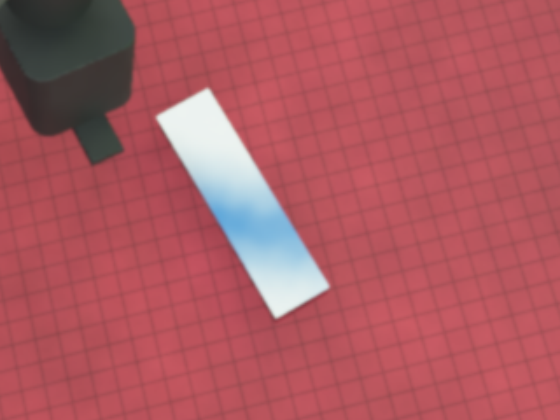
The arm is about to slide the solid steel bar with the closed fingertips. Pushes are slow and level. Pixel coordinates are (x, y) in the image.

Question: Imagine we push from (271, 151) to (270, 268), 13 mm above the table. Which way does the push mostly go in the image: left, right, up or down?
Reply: down

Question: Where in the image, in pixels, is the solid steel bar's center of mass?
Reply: (241, 204)

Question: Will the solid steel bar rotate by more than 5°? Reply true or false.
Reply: true
